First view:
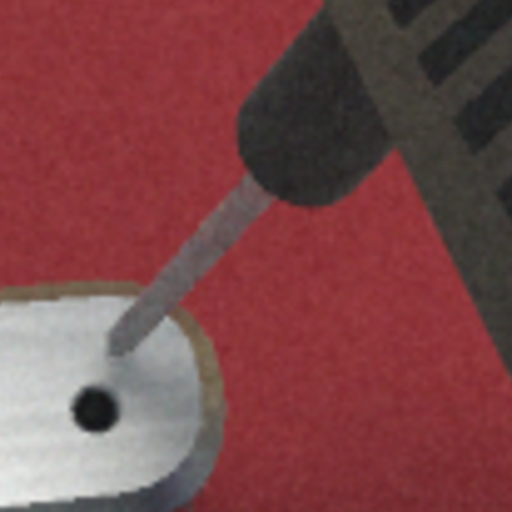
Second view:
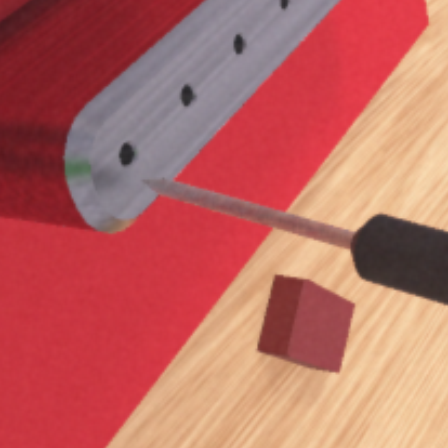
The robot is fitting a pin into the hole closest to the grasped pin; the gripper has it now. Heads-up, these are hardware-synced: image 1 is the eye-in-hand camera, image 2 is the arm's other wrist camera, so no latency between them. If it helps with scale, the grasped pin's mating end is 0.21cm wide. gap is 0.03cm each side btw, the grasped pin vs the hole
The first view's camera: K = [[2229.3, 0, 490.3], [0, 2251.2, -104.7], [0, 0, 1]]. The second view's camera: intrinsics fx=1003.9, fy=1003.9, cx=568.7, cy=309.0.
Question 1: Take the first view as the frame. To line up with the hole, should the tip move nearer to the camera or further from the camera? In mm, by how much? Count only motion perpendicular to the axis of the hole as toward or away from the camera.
3 mm nearer

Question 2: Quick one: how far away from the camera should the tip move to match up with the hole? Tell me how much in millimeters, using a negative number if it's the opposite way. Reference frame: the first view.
-3

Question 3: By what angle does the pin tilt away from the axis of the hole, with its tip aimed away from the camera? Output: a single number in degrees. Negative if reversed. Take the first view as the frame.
-4

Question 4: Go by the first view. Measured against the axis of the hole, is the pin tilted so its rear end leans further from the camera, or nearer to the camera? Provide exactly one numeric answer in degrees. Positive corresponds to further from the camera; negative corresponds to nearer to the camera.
4
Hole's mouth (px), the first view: (96, 408)
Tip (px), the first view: (107, 355)
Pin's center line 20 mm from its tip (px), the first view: (209, 243)
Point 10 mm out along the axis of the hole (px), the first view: (113, 357)
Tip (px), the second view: (142, 180)
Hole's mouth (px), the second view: (128, 154)
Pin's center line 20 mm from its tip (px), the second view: (269, 217)
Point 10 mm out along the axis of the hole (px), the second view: (200, 164)
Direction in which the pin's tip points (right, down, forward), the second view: [-0.90, -0.26, 0.36]
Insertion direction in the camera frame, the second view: [-0.97, -0.14, 0.22]
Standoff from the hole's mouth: 1 mm
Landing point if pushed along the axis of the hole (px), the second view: (133, 179)
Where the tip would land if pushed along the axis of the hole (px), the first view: (105, 362)
